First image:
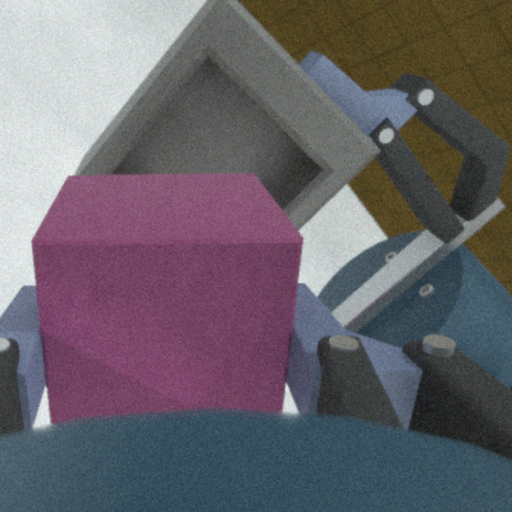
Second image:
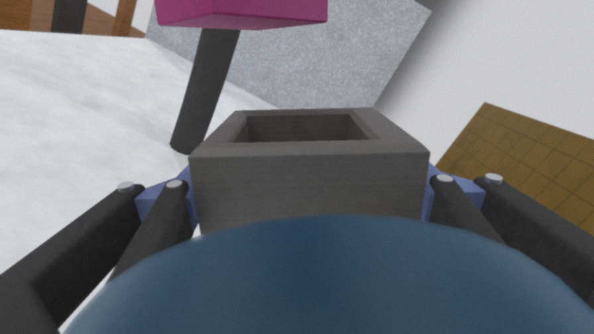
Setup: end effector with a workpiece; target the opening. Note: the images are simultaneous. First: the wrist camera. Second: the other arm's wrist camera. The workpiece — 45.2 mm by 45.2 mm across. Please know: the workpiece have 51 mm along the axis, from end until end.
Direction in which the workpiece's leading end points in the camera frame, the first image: [0.01, -0.45, 0.89]
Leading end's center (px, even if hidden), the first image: (160, 260)
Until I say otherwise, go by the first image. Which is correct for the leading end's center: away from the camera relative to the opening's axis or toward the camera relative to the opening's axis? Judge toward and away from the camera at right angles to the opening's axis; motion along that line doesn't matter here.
Away
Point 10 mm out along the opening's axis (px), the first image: (214, 187)
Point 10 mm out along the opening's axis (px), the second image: (296, 97)
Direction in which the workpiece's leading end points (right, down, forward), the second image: [0.01, 0.93, 0.36]
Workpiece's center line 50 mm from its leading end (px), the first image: (165, 357)
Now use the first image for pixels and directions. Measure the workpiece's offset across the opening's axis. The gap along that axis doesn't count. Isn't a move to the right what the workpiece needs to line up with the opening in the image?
Yes
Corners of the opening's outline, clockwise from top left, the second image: (246, 112), (348, 109), (373, 137), (222, 141)
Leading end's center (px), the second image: (241, 24)
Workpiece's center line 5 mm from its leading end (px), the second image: (240, 9)
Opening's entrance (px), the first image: (211, 179)
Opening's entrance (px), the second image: (297, 122)
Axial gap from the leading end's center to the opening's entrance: 36.5 mm
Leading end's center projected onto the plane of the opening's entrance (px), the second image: (249, 121)
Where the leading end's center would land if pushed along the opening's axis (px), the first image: (158, 218)
